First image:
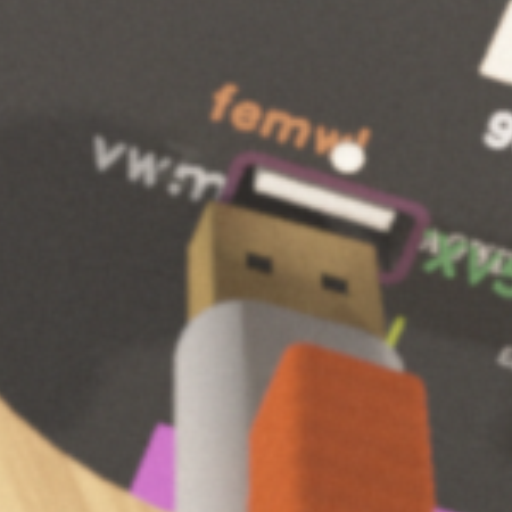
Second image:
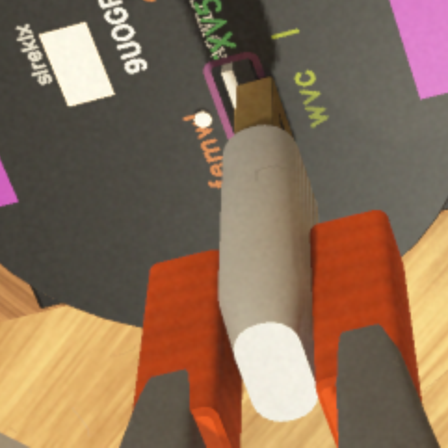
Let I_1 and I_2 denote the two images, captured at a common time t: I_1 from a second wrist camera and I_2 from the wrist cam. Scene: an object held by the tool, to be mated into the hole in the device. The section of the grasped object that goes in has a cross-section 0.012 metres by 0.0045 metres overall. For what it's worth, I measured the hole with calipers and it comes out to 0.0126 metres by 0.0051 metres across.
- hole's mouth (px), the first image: (320, 218)
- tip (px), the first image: (281, 247)
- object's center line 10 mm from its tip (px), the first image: (288, 342)
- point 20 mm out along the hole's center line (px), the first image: (325, 401)
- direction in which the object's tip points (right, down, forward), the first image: [-0.02, -0.39, 0.92]
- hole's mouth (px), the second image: (246, 106)
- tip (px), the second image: (268, 124)
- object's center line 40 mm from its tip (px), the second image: (275, 357)
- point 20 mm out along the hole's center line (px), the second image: (242, 215)
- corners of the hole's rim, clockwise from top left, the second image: (209, 68), (250, 57), (282, 145), (241, 155)
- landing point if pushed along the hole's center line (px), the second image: (268, 116)
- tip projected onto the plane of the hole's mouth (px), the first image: (281, 234)
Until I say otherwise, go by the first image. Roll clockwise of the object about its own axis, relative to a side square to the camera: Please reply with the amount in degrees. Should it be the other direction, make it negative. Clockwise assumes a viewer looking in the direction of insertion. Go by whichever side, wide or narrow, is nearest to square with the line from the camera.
23
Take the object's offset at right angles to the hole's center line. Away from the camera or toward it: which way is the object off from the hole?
away
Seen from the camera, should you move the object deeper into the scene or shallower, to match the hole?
Shallower
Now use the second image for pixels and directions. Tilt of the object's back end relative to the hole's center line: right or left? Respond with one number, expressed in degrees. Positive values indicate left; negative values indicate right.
-1
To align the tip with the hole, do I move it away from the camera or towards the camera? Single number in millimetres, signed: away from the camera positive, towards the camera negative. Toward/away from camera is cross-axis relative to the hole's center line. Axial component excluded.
-1
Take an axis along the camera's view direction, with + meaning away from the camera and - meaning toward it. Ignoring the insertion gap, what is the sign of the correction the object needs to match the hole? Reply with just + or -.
-
